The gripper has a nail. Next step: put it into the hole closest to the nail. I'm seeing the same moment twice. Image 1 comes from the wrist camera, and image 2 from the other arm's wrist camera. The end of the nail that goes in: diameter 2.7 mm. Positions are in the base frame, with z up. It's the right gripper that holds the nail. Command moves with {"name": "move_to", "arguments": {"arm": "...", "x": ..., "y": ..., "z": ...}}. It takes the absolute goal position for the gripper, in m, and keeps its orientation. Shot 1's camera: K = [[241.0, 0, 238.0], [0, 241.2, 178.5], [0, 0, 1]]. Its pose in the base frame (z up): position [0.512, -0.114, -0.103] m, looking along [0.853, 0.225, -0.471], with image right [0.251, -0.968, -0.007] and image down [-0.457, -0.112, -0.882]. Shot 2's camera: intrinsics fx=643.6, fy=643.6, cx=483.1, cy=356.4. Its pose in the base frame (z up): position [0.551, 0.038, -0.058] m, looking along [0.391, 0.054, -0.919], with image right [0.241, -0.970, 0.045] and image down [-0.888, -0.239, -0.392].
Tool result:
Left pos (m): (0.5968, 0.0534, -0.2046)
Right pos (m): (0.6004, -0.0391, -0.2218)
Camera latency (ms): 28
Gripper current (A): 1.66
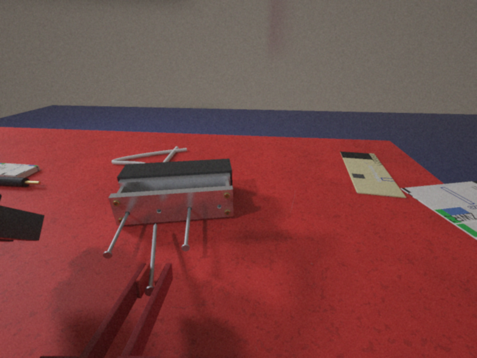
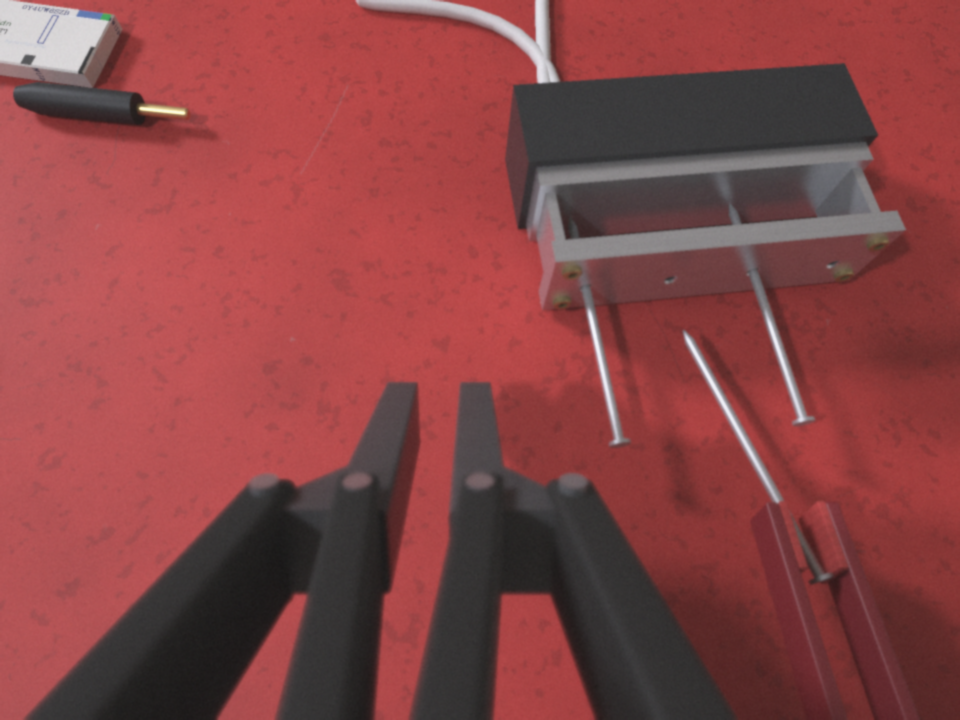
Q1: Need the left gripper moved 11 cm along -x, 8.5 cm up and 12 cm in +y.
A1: {"name": "move_to", "arguments": {"arm": "left", "x": 0.4868, "y": 0.1734, "z": -0.1196}}
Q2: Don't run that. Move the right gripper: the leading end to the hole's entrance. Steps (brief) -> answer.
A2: Now at (0.6004, -0.0391, -0.2218)
Move by (0.0158, 0.0062, 0.0006)
x: 0.6004 + 0.0158 = 0.6162
y: -0.0391 + 0.0062 = -0.0329
z: -0.2218 + 0.0006 = -0.2212
Final answer: {"name": "move_to", "arguments": {"arm": "right", "x": 0.6162, "y": -0.0329, "z": -0.2212}}
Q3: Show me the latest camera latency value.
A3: 28 ms
